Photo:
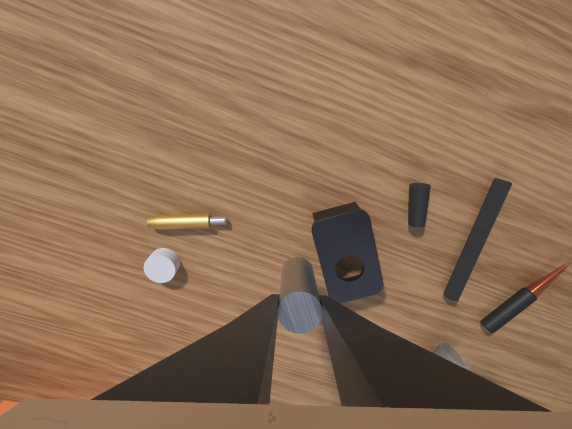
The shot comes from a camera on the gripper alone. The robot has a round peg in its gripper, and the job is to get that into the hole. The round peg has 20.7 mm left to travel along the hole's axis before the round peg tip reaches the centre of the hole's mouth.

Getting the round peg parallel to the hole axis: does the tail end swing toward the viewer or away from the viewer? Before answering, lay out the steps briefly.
If it were straight, the round peg would be seen about 29° from end-on
It's seen about 18° from end-on
Its tail end leans 29 - 18 = 11° toward the viewer, so its leading end points away from the viewer
Answer: away
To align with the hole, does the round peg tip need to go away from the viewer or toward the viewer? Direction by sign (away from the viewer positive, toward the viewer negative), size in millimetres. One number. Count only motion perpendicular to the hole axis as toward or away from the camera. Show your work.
Leading end at [297, 272], hole at [349, 268]
Gap along the axis ≈ 20.7 mm
Pushed straight in, it lands at [295, 256]
Its miss has a component of 25.3 px toward the viewer
Scale that way ≈ 1.4 px/mm
Offset = 25.3 / 1.4 = 18.1 mm
Answer: 18.1
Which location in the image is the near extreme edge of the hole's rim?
[346, 255]
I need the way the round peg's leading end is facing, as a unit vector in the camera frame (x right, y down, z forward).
[0.01, -0.14, 0.99]
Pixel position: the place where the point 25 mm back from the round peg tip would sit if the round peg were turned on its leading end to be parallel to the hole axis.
[300, 296]
